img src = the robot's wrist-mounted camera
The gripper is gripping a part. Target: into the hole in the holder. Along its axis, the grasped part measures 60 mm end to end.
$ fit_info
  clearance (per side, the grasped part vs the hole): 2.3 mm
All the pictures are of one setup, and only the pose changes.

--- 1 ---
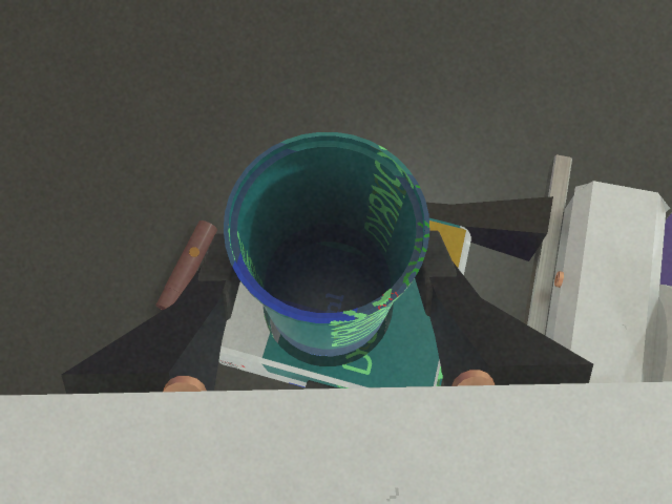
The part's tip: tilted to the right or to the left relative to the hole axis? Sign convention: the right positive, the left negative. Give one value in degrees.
0.0

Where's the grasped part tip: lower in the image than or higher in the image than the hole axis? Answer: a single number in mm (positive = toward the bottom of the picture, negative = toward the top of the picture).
0.0

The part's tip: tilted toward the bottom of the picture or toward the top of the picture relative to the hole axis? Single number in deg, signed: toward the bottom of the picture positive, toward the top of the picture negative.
0.0
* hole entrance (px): (328, 300)
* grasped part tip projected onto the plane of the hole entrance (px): (328, 300)
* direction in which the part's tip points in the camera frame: [-0.01, 0.33, 0.94]

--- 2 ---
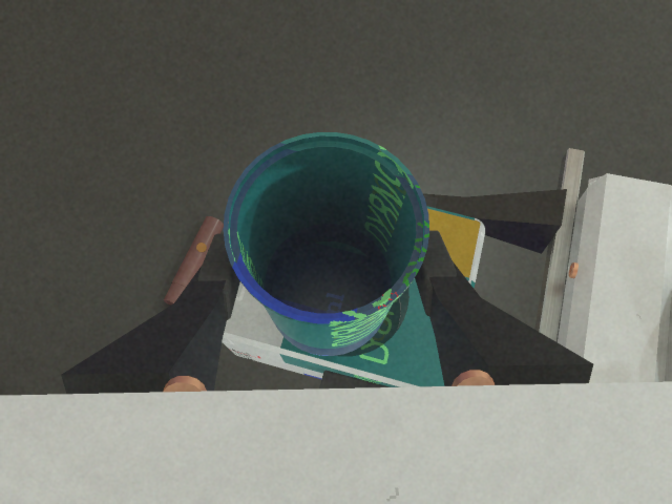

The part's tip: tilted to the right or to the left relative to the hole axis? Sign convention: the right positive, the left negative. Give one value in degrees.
0.2

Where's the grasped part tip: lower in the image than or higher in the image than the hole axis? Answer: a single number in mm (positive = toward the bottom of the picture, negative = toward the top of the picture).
3.2

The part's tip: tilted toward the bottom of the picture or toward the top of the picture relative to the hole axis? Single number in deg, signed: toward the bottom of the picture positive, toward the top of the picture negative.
0.1
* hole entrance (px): (344, 291)
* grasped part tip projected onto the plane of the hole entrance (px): (328, 301)
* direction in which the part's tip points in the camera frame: [-0.01, 0.32, 0.95]

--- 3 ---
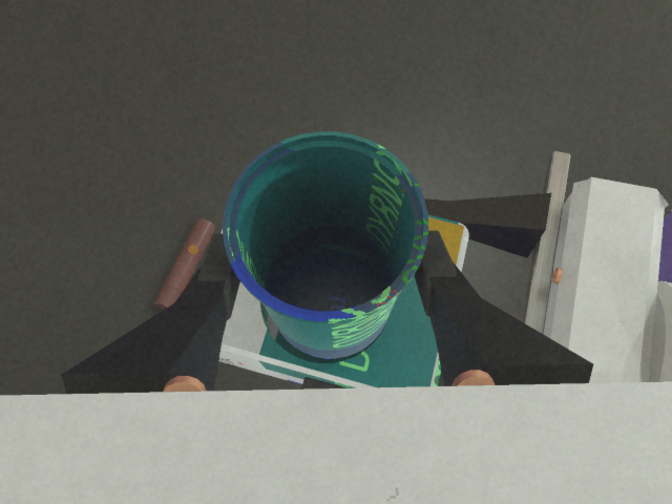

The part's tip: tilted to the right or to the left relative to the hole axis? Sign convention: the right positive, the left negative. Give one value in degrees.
1.0

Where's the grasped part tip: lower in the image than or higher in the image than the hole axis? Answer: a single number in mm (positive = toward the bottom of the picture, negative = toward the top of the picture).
1.6

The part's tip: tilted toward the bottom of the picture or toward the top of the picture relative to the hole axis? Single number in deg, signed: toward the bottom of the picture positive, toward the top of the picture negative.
1.1
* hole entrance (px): (325, 297)
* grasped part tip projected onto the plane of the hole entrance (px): (330, 302)
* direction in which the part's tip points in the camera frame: [0.01, 0.34, 0.94]

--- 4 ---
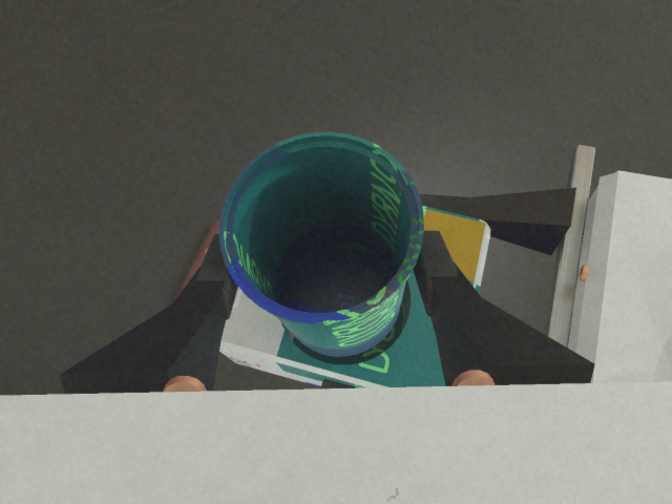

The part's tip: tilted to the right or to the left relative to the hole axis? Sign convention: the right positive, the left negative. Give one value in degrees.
3.2

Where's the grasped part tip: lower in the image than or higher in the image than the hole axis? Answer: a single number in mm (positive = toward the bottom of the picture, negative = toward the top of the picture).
-0.1

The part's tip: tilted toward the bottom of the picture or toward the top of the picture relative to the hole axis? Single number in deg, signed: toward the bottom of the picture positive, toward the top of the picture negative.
0.1
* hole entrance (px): (343, 297)
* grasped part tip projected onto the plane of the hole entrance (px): (340, 297)
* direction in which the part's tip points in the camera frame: [0.08, 0.33, 0.94]

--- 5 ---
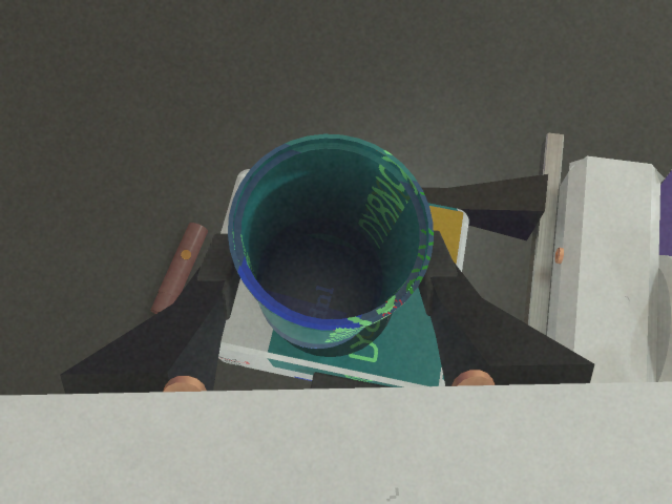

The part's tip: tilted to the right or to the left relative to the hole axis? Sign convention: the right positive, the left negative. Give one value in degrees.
-4.0

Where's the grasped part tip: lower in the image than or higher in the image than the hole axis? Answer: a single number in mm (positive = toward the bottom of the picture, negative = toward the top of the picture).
0.3

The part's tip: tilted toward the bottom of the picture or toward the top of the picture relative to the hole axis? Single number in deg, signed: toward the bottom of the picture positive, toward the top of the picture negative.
-3.1
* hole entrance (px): (330, 291)
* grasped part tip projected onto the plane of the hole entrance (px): (318, 291)
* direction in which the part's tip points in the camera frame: [-0.08, 0.27, 0.96]
